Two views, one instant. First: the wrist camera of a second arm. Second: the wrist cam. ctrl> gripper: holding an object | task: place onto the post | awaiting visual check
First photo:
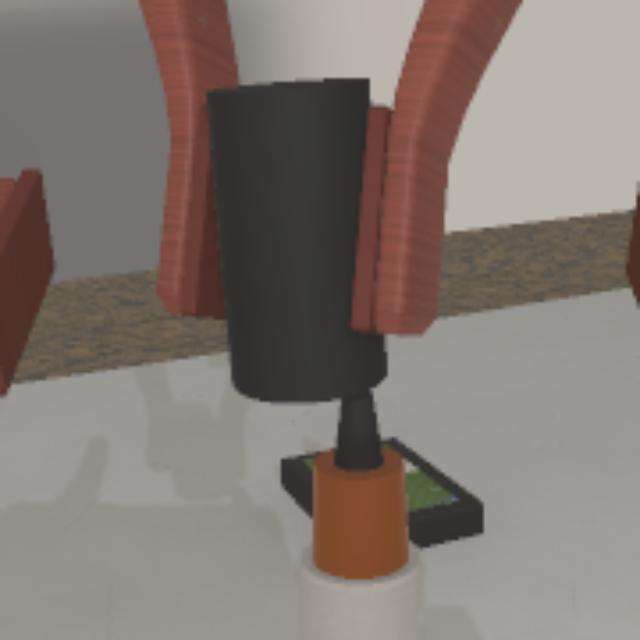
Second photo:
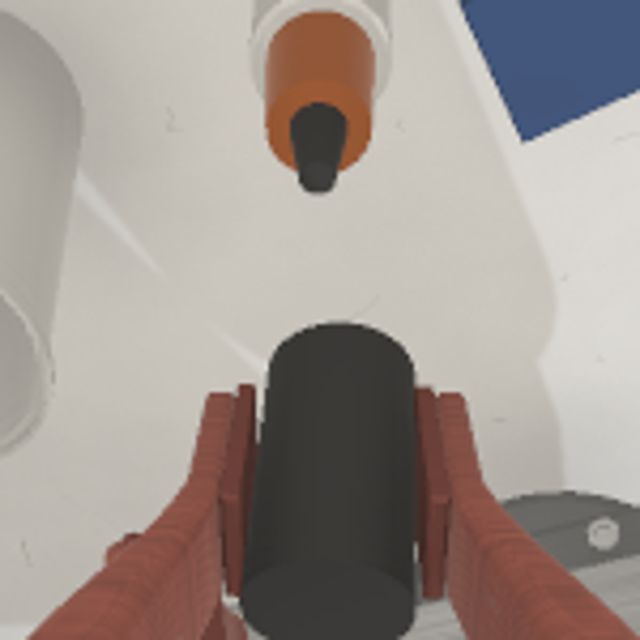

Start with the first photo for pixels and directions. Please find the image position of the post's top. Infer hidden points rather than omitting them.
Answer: (357, 394)
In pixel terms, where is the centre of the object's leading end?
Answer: (310, 379)
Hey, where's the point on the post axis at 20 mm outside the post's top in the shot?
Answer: (352, 234)
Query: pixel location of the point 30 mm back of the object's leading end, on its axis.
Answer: (288, 92)
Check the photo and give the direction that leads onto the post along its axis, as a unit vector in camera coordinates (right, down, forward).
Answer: [0.04, 0.97, 0.24]
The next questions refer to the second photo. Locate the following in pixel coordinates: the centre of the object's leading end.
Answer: (341, 376)
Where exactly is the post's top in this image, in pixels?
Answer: (317, 179)
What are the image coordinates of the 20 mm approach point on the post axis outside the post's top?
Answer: (314, 310)
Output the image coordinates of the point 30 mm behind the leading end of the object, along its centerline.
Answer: (327, 604)
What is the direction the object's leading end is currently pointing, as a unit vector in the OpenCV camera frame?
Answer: [0.08, -0.78, 0.63]
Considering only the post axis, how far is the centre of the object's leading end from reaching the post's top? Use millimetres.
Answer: 8.5 mm
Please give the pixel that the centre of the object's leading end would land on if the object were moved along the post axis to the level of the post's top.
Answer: (341, 324)
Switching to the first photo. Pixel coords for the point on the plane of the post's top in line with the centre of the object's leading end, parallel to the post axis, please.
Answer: (312, 454)
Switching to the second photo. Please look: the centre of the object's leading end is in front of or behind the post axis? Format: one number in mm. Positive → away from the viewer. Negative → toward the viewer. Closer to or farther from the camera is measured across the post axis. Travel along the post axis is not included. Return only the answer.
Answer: 19.6
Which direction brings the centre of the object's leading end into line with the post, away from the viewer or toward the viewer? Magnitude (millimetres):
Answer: toward, 19.6 mm
